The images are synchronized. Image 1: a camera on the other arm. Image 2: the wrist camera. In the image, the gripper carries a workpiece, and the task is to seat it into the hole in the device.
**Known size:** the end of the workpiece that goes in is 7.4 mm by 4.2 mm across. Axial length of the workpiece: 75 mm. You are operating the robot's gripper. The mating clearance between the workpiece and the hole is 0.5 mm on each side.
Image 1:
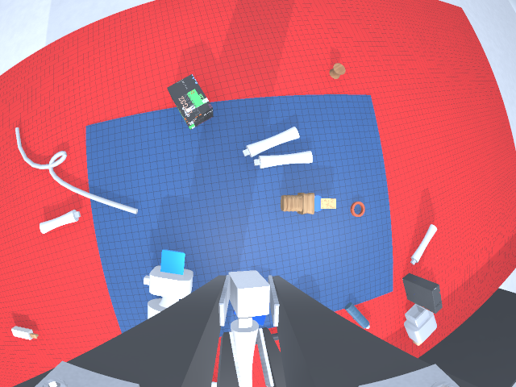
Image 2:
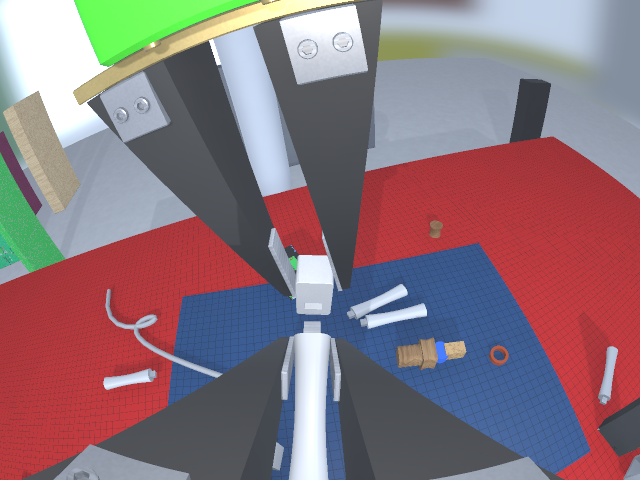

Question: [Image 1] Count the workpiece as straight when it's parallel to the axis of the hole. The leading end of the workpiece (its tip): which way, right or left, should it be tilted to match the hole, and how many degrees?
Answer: Left, 2°
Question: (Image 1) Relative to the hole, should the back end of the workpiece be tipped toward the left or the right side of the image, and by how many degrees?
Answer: Toward the right side, 2 degrees
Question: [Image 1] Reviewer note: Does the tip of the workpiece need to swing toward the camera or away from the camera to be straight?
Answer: The tip needs to swing 9° away from the camera.
